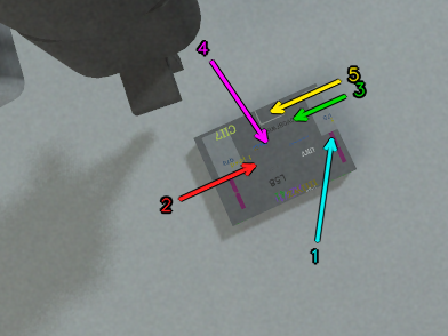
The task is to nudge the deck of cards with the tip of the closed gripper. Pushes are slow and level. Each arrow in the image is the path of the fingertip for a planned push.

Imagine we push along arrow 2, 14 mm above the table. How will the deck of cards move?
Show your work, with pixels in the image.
The push goes from (180, 198) to (253, 165).
In the image, it goes mostly right.
The center of mass is at (274, 155).
The push's line passes through the center of mass.
Pushing right, through the center of mass, slides it with almost no turn.
Answer: It slides along with almost no turn.
